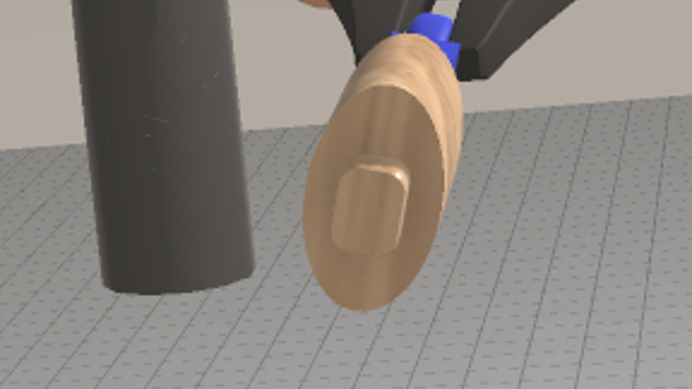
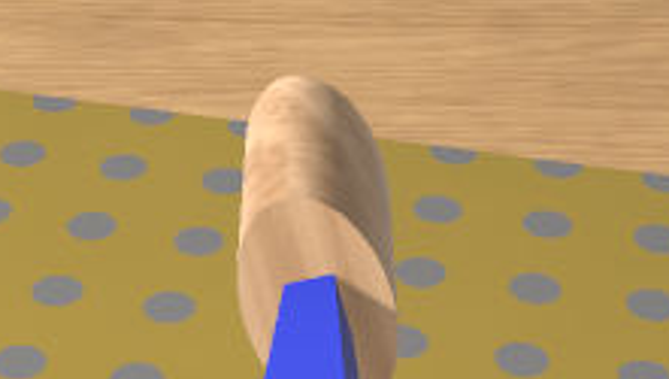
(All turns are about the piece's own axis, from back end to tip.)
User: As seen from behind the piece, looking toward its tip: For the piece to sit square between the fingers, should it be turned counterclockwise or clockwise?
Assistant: clockwise
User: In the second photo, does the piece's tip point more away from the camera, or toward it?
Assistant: away
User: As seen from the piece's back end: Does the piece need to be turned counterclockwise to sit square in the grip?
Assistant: no
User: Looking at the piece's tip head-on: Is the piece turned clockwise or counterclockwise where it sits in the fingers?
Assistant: clockwise
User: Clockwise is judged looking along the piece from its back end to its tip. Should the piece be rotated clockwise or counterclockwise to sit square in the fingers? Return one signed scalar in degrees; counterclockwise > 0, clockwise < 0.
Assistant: -15.6
